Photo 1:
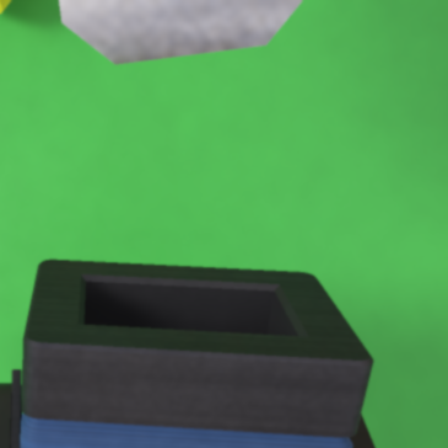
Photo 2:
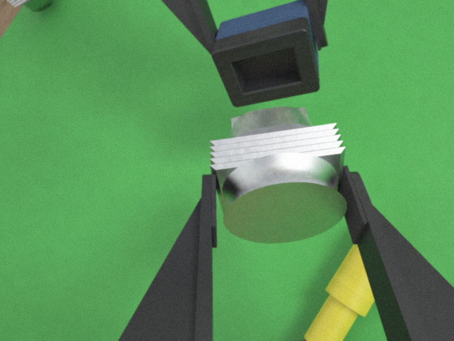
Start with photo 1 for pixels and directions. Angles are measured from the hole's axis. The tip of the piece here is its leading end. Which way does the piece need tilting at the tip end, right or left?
Left
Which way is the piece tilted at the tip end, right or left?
Right
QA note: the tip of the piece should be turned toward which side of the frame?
Left
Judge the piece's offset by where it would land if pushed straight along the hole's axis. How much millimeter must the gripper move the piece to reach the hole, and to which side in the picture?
2.3 mm to the right
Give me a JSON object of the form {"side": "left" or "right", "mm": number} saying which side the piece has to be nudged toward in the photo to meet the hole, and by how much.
{"side": "right", "mm": 2.3}
